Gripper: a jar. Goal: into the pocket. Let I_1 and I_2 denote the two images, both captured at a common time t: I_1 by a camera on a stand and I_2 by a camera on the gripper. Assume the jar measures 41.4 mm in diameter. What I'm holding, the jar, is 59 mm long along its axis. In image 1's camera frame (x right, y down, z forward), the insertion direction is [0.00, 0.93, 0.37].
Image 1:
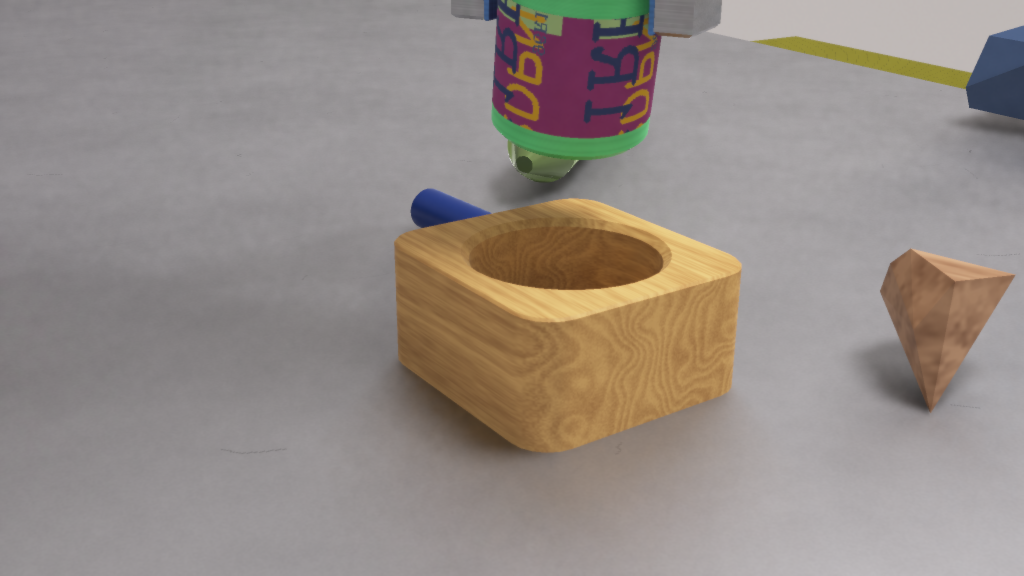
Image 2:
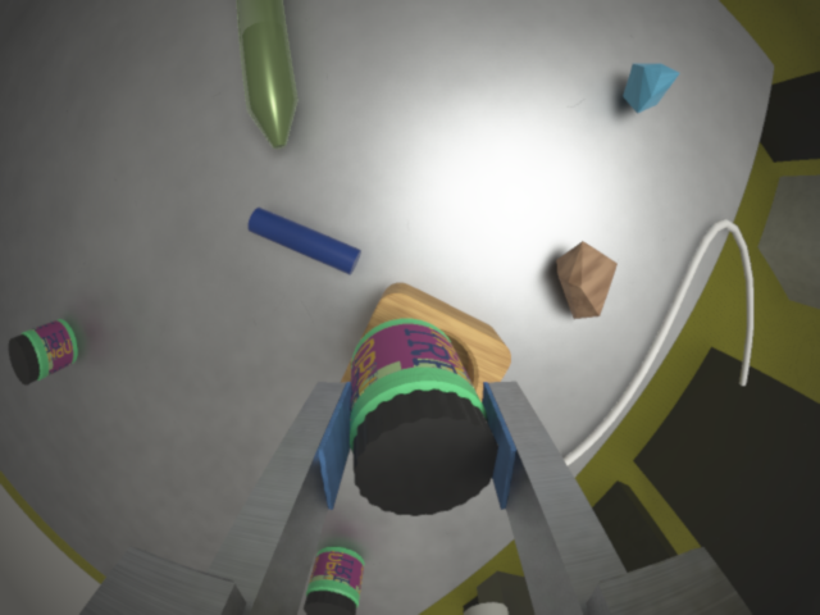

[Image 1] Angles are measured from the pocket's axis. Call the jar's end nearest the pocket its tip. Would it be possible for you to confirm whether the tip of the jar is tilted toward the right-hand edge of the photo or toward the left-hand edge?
It is tilted toward the left-hand edge.

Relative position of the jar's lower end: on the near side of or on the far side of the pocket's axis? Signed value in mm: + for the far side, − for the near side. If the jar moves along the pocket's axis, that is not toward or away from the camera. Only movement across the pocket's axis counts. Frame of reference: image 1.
21.1

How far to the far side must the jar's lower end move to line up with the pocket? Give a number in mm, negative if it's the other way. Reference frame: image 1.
-21.1

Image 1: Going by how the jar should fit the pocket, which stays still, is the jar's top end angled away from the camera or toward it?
The top end is angled 11 degrees toward the camera.
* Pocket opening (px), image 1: (565, 250)
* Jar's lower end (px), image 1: (569, 127)
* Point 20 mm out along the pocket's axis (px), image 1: (567, 175)
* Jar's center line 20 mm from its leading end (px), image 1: (576, 55)
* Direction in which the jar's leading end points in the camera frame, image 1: [-0.06, 0.83, 0.55]
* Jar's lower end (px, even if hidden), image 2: (403, 364)
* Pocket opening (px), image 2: (424, 379)
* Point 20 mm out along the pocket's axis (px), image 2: (425, 398)
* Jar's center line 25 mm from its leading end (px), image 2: (411, 400)
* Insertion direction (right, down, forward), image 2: [0.02, -0.22, 0.98]
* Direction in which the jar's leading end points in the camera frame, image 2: [-0.13, -0.36, 0.92]
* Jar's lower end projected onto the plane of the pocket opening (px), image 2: (405, 342)
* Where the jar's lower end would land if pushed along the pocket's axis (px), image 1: (566, 224)

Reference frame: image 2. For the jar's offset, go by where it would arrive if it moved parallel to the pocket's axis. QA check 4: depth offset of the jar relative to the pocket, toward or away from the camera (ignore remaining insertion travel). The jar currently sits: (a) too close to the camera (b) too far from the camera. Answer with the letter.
a
